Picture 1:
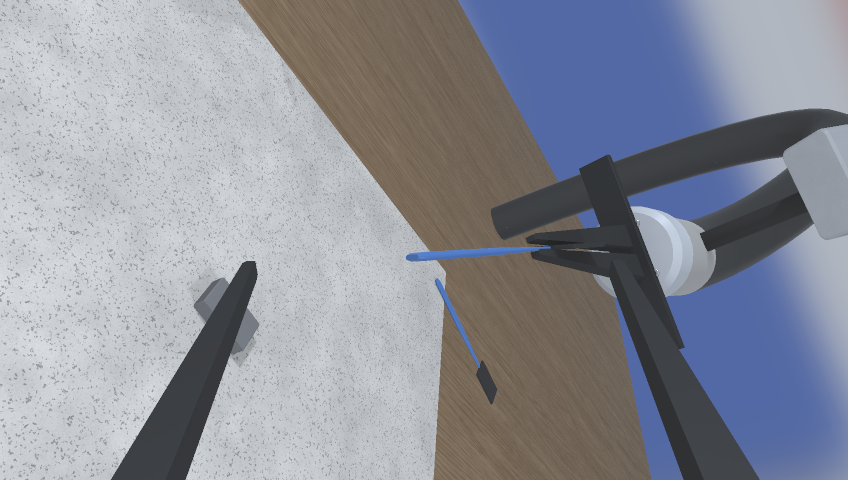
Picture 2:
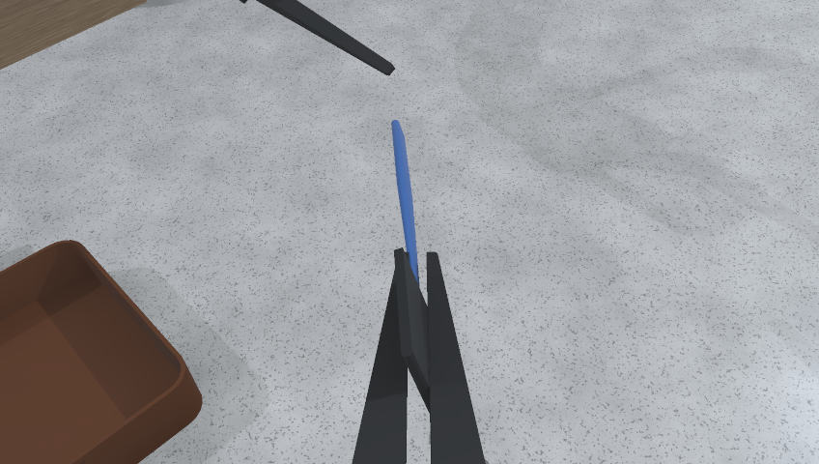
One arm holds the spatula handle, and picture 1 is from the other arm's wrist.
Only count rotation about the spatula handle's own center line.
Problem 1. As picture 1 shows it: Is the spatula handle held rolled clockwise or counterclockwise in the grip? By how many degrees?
17.9° clockwise
